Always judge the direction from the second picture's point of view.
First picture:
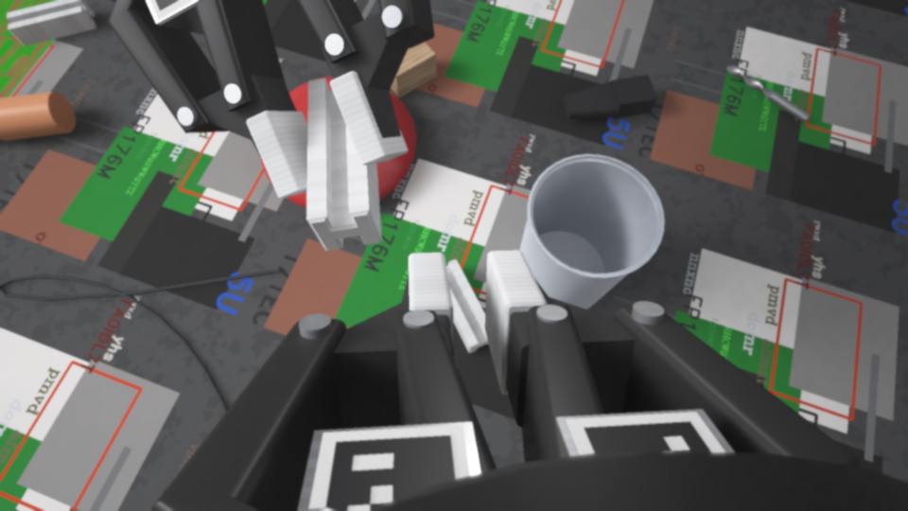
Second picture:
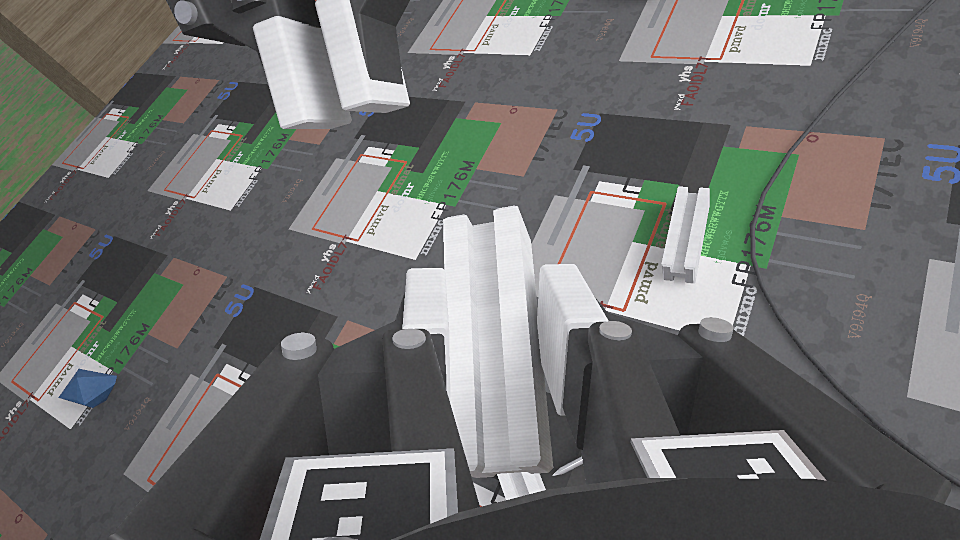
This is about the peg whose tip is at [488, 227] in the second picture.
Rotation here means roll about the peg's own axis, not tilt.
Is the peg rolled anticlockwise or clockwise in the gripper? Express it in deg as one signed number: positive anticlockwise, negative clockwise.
18.0
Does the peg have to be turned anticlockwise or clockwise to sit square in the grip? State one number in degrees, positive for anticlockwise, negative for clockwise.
-18.0
